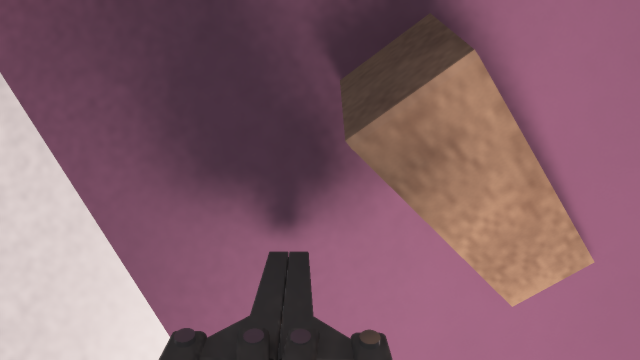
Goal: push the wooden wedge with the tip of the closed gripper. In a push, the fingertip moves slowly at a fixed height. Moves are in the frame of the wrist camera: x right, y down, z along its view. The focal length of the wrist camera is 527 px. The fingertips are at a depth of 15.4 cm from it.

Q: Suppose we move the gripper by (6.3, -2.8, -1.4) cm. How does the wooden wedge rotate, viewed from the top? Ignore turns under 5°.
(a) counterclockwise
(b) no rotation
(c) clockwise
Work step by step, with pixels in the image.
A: The push goes from (289, 277) to (524, 181).
In the image, it goes mostly right.
The center of mass is at (462, 162). Projected to the push's height, it's at (470, 176).
The push's line passes below the center of mass.
Pushing right, below the center of mass, turns it counterclockwise.
Answer: a
